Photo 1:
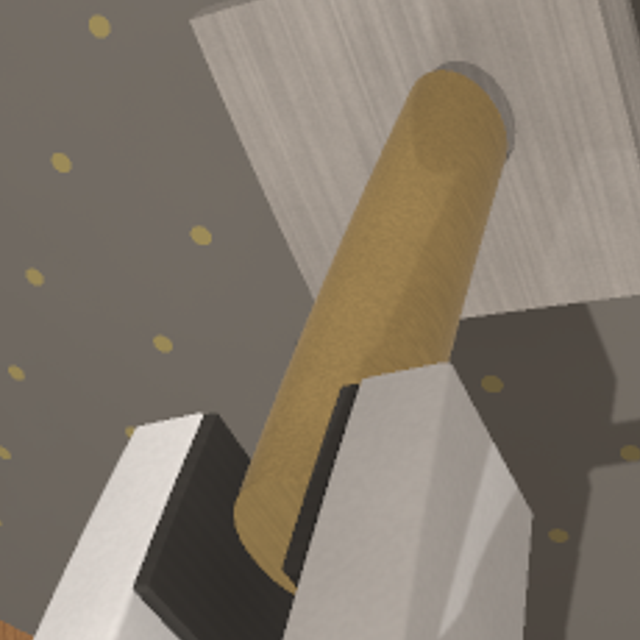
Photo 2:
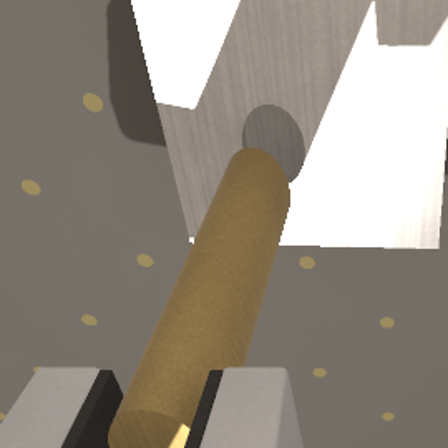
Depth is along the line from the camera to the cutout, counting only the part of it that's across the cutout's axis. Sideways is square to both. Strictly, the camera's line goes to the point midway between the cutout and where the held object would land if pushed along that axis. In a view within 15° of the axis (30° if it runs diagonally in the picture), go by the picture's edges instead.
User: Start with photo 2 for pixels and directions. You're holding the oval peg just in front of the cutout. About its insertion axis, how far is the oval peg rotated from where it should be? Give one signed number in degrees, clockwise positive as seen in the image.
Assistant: -3°
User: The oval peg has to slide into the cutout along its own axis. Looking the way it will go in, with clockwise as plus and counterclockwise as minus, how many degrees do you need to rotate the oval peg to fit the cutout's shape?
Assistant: +3°
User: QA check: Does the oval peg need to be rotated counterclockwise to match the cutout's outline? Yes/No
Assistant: No
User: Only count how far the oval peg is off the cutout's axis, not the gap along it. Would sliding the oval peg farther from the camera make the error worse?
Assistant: Yes
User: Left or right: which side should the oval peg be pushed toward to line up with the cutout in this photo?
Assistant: right
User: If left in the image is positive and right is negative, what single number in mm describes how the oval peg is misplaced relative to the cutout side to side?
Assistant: +0.9 mm
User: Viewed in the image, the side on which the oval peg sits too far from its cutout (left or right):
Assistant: Left
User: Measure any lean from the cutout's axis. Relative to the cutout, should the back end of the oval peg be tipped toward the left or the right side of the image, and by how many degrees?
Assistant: Toward the right side, 3 degrees
